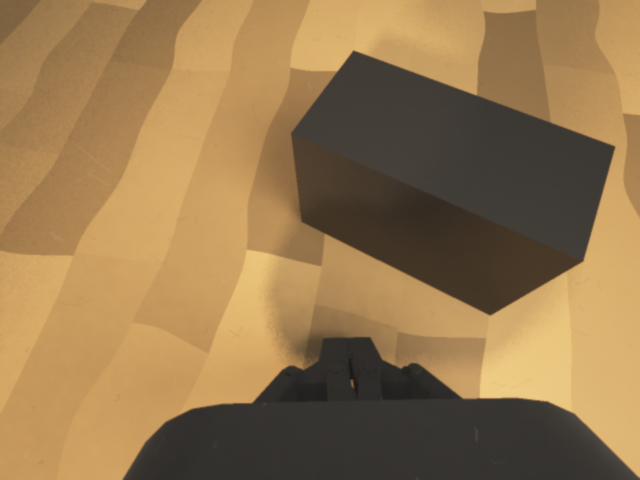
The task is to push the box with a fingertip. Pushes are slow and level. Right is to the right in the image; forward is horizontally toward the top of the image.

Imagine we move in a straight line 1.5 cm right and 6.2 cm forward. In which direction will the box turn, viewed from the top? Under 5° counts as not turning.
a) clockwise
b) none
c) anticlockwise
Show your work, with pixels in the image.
The push goes from (346, 348) to (374, 216).
In the image, it goes mostly up.
The center of mass is at (426, 192). Projected to the push's height, it's at (414, 218).
The push's line passes left of the center of mass.
Pushing up, left of the center of mass, turns it clockwise.
Answer: a

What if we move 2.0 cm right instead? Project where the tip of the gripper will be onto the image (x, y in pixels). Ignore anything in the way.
(394, 348)
